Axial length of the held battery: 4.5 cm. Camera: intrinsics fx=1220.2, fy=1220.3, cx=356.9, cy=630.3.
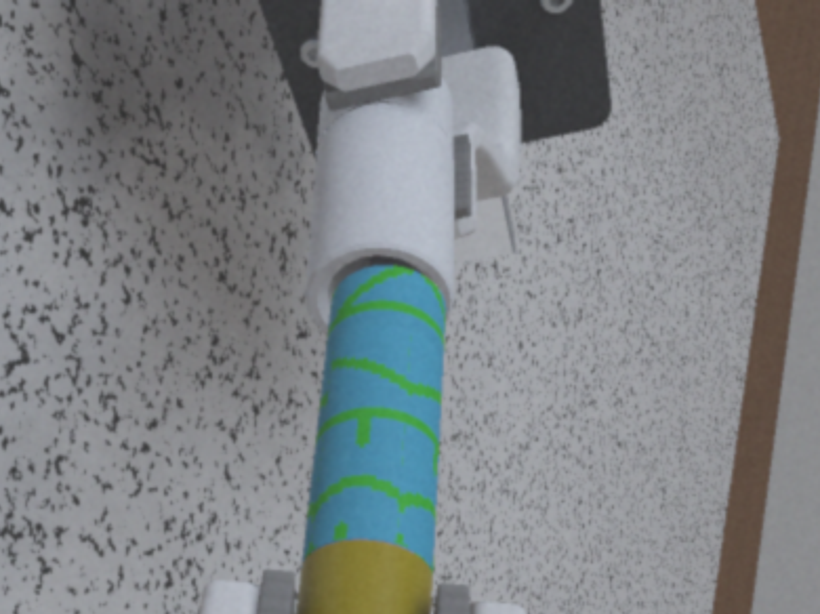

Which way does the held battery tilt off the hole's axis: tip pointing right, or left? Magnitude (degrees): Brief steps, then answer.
Tip at (388, 306)
30 mm back along its center line: (366, 586)
If it were straight, that would be at (379, 583)
The difference has a component of 13.2 px left
At about 12.74 px/mm, that's 13.2 / 12.74 = 1.0 mm
Its tail end leans asin(1.0 / 30) = 2° that way, so its tip points right
Final answer: right, 2°
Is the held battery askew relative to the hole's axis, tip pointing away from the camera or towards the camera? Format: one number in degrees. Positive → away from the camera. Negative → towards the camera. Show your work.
Tip at (388, 306)
30 mm back along its center line: (366, 586)
If it were straight, that would be at (379, 583)
The difference has a component of 3.6 px away from the camera
At about 6.89 px/mm, that's 3.6 / 6.89 = 0.5 mm
Its tail end leans asin(0.5 / 30) = 1° that way, so its tip points towards the camera
Final answer: -1
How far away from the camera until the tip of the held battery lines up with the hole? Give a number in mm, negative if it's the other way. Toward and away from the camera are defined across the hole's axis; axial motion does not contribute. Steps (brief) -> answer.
Tip at (388, 306), hole at (379, 302)
Gap along the axis ≈ 21.3 mm
Pushed straight in, it lands at (393, 150)
Its miss has a component of 151.8 px towards the camera
Scale that way ≈ 7.39 px/mm
Offset = 151.8 / 7.39 = 20.5 mm
Final answer: 20.5
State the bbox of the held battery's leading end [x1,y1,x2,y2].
[333, 264, 444, 344]
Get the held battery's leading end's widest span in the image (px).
111 px
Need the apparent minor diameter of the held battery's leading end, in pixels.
80 px
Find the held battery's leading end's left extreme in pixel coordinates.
(333, 302)
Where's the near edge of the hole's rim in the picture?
(380, 263)
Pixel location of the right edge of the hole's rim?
(431, 304)
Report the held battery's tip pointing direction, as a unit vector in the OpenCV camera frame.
[0.07, -0.87, 0.49]
